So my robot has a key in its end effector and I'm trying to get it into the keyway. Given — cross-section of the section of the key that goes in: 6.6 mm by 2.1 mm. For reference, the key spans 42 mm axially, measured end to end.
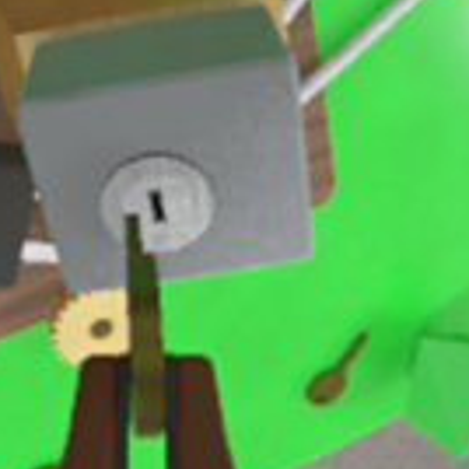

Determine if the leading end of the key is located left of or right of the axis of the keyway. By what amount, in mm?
Left, 4.3 mm
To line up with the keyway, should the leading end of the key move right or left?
Right
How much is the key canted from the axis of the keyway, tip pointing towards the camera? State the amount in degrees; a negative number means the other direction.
-9
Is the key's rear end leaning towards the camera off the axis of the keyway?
Yes
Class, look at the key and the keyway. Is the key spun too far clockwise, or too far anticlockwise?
clockwise
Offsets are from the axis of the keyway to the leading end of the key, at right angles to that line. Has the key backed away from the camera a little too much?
No
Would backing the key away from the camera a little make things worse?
No
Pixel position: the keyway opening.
x=157, y=206
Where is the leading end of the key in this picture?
x=131, y=225
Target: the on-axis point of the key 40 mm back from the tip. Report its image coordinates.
x=148, y=386
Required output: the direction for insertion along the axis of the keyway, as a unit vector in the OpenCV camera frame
[-0.02, -0.56, 0.83]
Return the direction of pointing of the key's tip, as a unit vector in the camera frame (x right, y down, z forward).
[-0.06, -0.43, 0.90]
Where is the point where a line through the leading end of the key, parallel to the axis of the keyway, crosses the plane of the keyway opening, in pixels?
x=131, y=157
